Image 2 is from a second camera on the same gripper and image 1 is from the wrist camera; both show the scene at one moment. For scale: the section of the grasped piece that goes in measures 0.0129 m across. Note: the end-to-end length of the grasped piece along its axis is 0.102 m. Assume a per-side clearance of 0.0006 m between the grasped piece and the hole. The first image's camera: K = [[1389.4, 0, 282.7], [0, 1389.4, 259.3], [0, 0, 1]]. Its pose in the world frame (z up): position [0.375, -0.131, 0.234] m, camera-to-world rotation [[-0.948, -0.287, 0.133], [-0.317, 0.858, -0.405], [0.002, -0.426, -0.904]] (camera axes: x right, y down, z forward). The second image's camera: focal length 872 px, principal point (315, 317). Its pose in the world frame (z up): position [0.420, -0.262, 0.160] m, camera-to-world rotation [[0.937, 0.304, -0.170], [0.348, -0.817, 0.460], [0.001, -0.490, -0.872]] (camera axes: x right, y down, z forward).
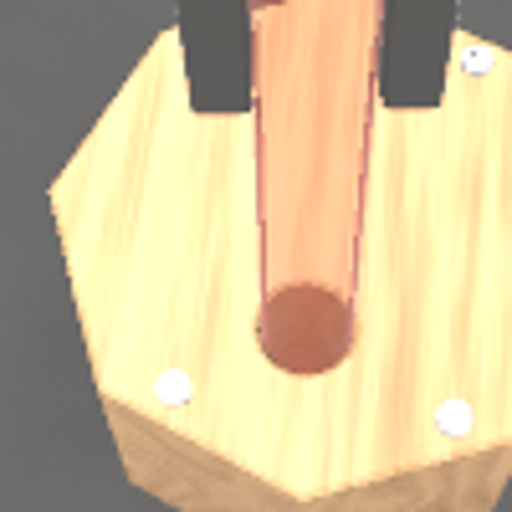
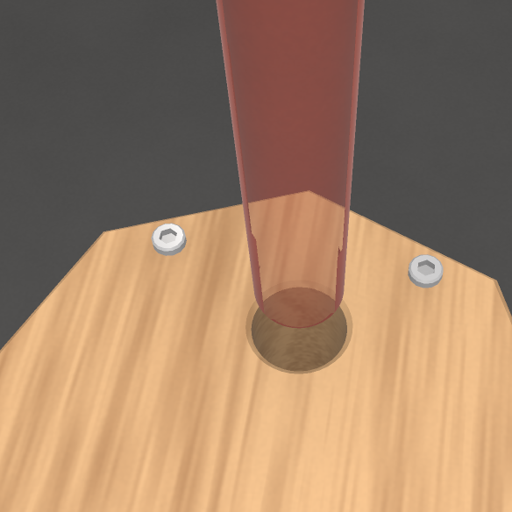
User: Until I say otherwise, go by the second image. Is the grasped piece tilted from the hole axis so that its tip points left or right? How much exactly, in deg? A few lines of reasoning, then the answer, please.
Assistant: Tip at (299, 290)
50 mm back along its center line: (291, 40)
If it were straight, that would be at (290, 14)
The difference has a component of 0.1 px right
At about 10.77 px/mm, that's 0.1 / 10.77 = 0.0 mm
Its top leans asin(0.0 / 50) = 0° that way
Answer: 0°

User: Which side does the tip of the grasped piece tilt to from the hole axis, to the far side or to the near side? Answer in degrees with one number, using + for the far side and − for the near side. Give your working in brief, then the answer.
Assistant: If it were straight, the grasped piece would be seen about 31° from end-on
It's seen about 27° from end-on
Its top leans 31 - 27 = 4° to the near side, so its tip points to the far side
Answer: 4

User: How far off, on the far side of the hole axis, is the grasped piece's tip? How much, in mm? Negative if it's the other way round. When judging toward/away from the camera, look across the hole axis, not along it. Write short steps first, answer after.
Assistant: The second image: tip at (299, 290), hole at (299, 325)
The first image: tip at (307, 334), hole at (305, 327)
Let g be the gap along the axis, d the offset away from the second image's camera, and s the offset to the right in the second image
s ≈ 0.1 mm
In the second image it looks 5.0 mm out along the axis: 0.48 g + 0.88 d = 5.0
In the first image it looks -1.0 mm out along the axis: 0.38 g - 0.92 d - 0.11 s = -1.0
Solving: g = 4.8 mm, d = 3.1 mm
Answer: 3.1

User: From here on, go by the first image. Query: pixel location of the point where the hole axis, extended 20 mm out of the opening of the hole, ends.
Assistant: (308, 269)

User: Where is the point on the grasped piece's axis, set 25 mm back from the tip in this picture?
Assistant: (309, 246)

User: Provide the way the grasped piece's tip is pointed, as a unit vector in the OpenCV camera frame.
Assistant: [0.00, 0.48, 0.87]

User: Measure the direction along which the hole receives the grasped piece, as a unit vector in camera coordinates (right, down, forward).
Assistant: [0.00, 0.43, 0.90]

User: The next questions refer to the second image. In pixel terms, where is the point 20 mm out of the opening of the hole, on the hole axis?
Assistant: (296, 249)

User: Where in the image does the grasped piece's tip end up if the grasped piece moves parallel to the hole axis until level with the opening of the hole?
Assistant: (299, 307)

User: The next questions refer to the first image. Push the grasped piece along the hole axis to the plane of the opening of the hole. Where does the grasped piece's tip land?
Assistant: (306, 346)
